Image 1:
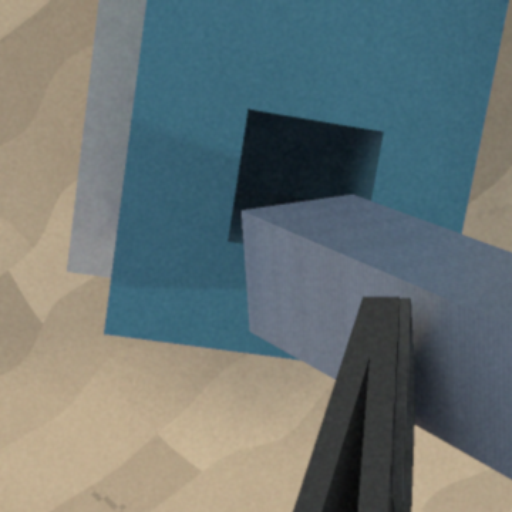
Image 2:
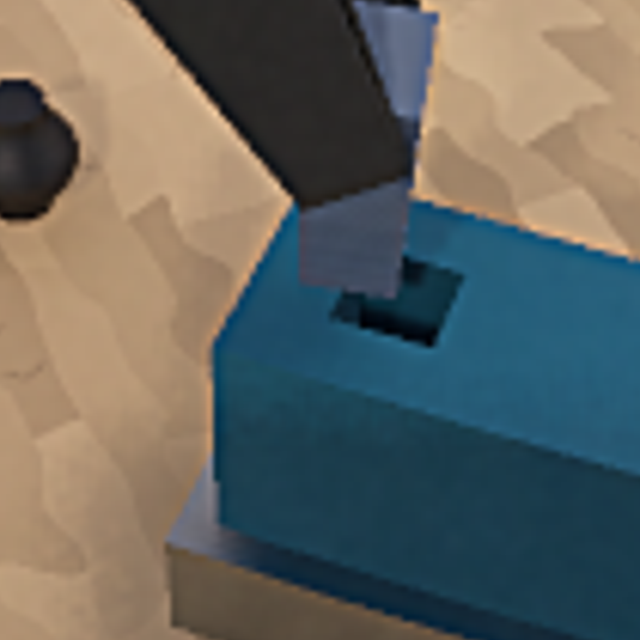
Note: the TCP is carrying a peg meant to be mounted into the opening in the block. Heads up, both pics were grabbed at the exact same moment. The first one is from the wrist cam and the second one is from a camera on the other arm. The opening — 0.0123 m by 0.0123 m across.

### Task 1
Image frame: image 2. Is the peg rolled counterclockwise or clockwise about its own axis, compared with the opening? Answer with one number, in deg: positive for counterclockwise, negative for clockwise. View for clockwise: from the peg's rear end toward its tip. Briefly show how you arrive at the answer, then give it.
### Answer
Across its tip, its midline runs from [307, 238] to [403, 253]
Matched to the opening, that would run from [310, 230] to [400, 262]
So it's rolled about 12° counterclockwise
Final answer: +12

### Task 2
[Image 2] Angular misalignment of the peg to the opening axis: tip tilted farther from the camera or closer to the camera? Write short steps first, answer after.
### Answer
If it were straight, the peg would be seen about 45° from end-on
It's seen about 22° from end-on
Its rear end leans 45 - 22 = 23° closer to the camera, so its tip points farther from the camera
Final answer: Farther

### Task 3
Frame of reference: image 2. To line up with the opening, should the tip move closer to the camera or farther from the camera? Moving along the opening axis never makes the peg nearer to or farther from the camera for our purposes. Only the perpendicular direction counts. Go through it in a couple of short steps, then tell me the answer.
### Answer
Image 2: tip at [355, 246], opening at [398, 295]
Image 1: tip at [301, 262], opening at [305, 186]
Let g be the gap along the axis, d the offset away from image 2's camera, and s the offset to the right in image 2
s ≈ -5.2 mm
In image 2 it looks 5.0 mm out along the axis: 0.68 g + 0.73 d + 0.01 s = 5.0
In image 1 it looks -2.2 mm across the axis (right is positive): -0.98 d + 0.17 s = -2.2
Solving: g = 6.0 mm, d = 1.3 mm
Final answer: Closer

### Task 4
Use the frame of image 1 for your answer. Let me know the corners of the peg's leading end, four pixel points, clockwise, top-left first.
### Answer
[241, 210], [353, 194], [358, 311], [249, 331]

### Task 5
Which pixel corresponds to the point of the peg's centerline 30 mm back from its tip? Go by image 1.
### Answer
[484, 346]

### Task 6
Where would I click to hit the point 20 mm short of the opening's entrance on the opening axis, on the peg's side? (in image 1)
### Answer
[323, 247]

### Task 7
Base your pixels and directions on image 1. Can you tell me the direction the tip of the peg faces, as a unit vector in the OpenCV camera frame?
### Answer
[-0.54, -0.28, 0.79]

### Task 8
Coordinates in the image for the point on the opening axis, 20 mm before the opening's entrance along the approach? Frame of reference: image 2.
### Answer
[410, 166]

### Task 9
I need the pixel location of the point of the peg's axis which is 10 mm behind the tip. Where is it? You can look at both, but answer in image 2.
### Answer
[357, 211]

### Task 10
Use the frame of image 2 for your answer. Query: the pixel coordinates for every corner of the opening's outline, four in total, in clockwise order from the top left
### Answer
[364, 245], [465, 274], [433, 348], [328, 317]

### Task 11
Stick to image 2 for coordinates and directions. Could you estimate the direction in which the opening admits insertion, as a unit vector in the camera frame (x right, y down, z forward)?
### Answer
[-0.12, 0.75, 0.65]

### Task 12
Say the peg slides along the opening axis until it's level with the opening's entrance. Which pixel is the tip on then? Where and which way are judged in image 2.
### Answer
[352, 283]

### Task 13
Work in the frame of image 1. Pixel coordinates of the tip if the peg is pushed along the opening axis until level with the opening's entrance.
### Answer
[297, 244]
